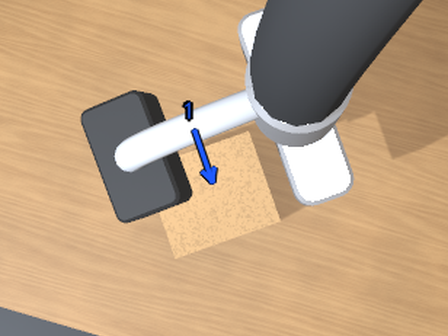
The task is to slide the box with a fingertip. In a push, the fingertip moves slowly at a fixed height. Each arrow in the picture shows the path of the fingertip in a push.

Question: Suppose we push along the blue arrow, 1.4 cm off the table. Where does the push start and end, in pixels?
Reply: From (194, 131) to (212, 181)

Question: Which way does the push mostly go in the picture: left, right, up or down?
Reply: down

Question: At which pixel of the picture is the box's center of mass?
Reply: (215, 195)

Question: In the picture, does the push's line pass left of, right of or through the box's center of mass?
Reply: Through it

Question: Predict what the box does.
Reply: It slides along with almost no turn.
